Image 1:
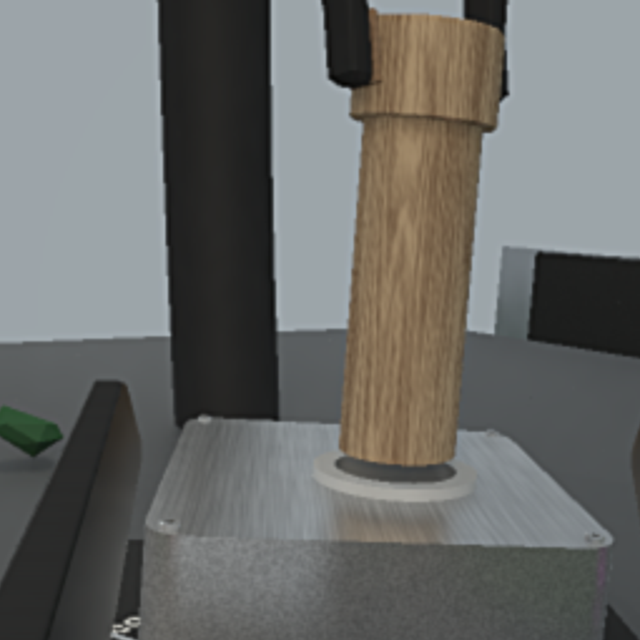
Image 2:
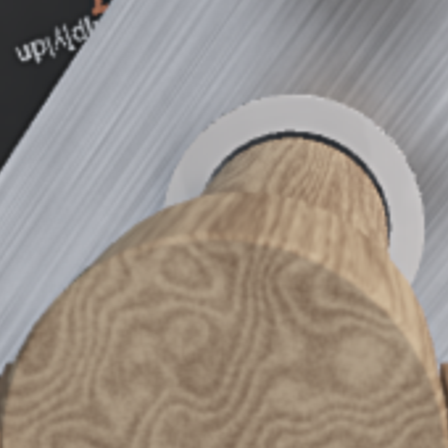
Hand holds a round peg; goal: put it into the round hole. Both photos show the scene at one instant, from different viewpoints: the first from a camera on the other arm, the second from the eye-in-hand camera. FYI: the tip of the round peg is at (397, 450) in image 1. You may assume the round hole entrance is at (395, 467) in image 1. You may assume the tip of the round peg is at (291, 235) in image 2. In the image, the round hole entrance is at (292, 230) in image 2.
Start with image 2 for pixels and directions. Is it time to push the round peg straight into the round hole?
Yes. It's lined up and straight, so push it straight in.
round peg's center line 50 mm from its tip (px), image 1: (412, 264)
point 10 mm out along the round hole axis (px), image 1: (398, 430)
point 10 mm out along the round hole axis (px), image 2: (289, 240)
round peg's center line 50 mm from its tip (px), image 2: (271, 301)
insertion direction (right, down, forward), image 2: [0.06, -0.30, 0.95]
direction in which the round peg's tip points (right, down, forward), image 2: [0.06, -0.31, 0.95]
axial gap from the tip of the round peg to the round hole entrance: 4.5 mm
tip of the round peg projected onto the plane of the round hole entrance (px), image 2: (293, 230)
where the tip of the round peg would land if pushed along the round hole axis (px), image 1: (395, 467)
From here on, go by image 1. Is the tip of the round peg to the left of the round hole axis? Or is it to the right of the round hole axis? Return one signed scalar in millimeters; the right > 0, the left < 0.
-0.1
